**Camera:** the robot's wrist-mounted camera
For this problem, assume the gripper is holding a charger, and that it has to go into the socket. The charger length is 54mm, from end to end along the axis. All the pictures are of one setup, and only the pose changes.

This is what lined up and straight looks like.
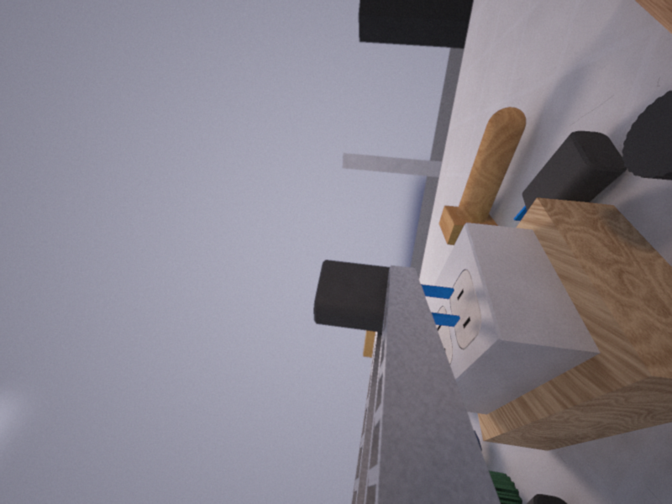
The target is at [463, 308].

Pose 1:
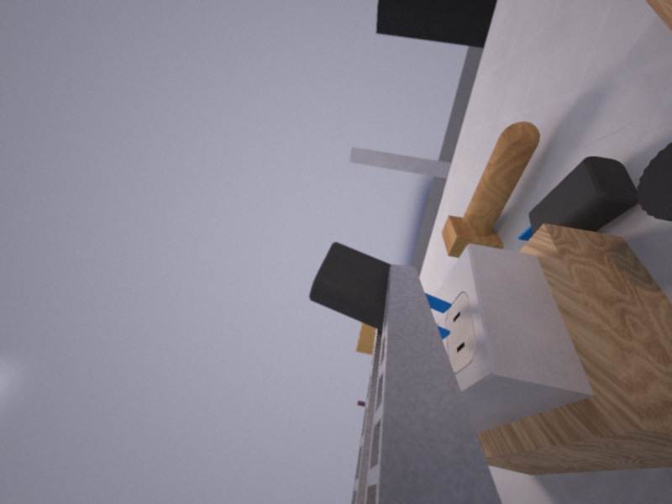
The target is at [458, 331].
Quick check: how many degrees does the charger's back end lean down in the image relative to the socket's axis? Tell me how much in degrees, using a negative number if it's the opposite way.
-12
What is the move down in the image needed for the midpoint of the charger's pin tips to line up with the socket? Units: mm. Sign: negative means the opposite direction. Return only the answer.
2.7
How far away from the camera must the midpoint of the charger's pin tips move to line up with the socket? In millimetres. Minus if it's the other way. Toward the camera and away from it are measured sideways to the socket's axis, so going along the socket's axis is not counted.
-1.8
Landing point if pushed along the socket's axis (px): [457, 324]
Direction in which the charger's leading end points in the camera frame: [0.92, 0.38, -0.06]

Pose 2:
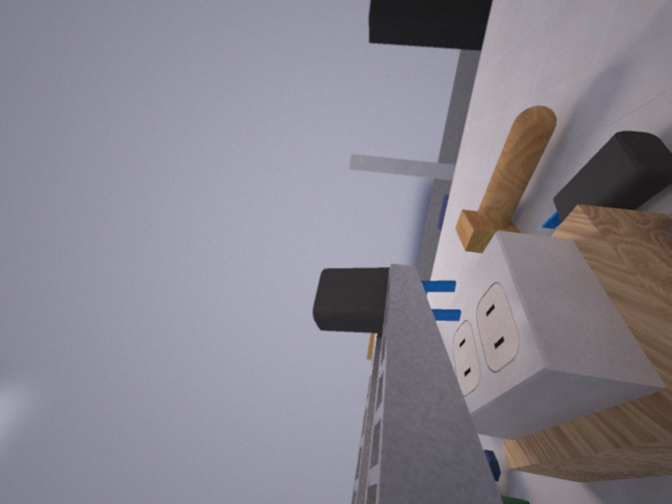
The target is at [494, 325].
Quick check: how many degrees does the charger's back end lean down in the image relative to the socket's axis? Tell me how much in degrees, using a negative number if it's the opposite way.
8
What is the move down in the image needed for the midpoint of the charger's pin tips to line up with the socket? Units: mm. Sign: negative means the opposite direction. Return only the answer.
7.2
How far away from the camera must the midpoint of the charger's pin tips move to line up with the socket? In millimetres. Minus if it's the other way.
-4.5
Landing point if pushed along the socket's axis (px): [489, 304]
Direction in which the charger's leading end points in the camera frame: [0.97, -0.03, -0.26]

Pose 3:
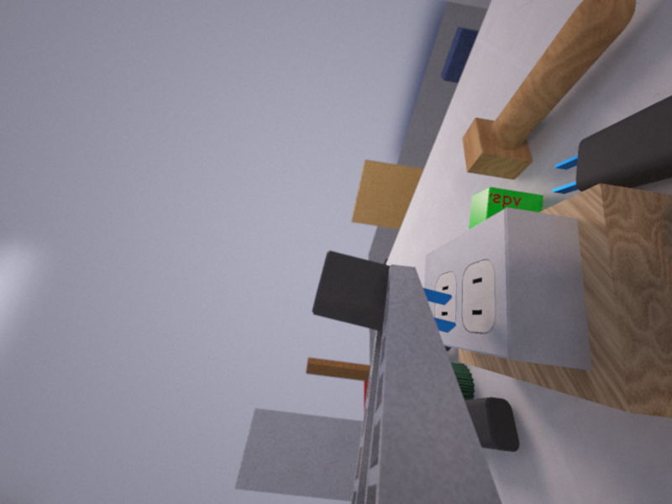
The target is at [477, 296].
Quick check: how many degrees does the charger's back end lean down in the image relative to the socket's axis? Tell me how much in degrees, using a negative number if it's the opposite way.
-6
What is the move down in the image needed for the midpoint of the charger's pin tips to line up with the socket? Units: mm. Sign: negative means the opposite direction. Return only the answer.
-8.3
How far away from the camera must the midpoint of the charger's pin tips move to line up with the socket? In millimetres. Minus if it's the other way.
-1.8
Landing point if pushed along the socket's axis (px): [473, 316]
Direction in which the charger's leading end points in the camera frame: [0.97, 0.25, 0.02]

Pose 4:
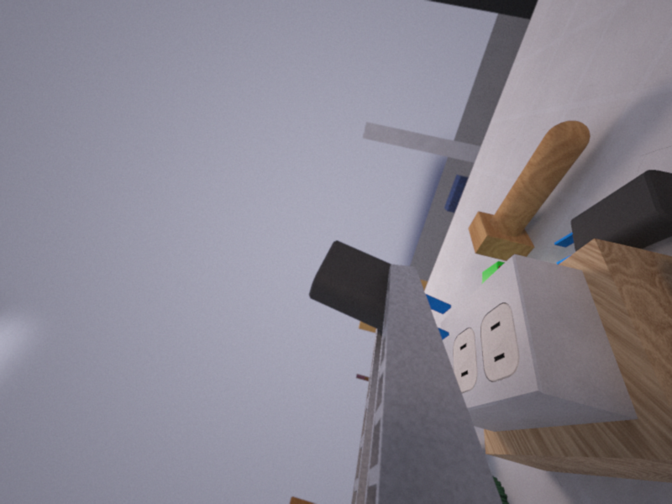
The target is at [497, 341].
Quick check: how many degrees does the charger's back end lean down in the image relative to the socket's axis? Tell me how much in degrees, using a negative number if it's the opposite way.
-10
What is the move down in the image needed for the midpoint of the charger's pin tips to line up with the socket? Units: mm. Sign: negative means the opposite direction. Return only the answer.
1.9
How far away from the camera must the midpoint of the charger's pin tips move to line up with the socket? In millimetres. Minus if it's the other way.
1.5
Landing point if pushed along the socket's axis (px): [500, 337]
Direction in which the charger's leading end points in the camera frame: [0.91, 0.40, -0.06]

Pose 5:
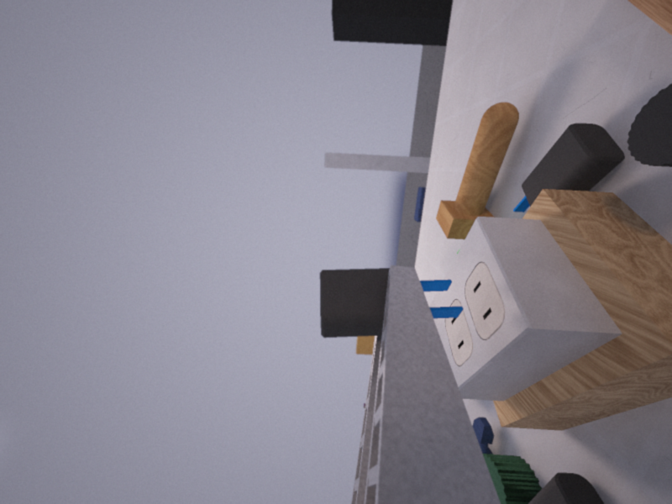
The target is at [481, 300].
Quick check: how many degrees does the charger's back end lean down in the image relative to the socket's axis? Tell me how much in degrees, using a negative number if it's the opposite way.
5
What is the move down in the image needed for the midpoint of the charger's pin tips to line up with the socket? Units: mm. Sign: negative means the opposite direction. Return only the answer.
0.1
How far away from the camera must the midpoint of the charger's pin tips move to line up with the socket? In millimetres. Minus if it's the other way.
0.1
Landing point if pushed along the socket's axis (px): [482, 299]
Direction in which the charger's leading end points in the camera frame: [1.00, -0.03, 0.04]

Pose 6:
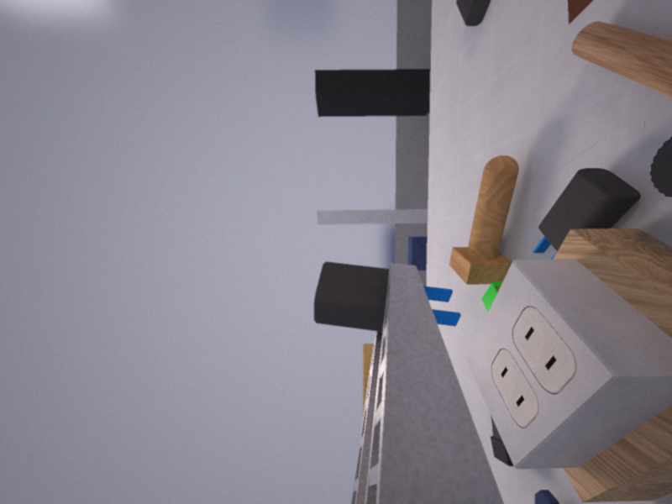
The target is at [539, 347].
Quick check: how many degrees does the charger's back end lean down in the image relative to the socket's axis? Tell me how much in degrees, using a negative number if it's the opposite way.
-8
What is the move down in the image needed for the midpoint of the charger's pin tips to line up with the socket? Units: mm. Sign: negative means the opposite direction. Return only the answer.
15.5
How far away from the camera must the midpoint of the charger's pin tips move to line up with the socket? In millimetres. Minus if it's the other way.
-1.0
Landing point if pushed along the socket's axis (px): [528, 306]
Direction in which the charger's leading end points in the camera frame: [0.99, 0.11, -0.06]

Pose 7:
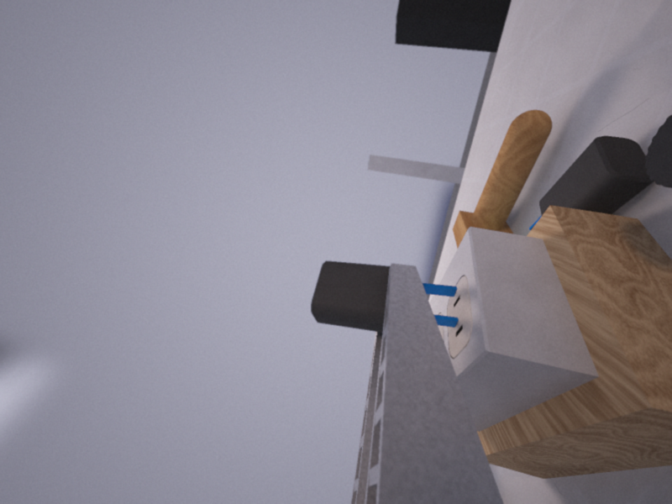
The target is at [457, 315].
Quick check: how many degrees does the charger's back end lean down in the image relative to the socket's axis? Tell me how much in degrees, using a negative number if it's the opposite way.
6
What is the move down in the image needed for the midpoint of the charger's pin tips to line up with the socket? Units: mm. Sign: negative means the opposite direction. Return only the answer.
3.2
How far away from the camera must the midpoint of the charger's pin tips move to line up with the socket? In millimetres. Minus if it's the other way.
-0.6
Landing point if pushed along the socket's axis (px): [458, 307]
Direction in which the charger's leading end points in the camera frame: [0.96, 0.07, -0.26]
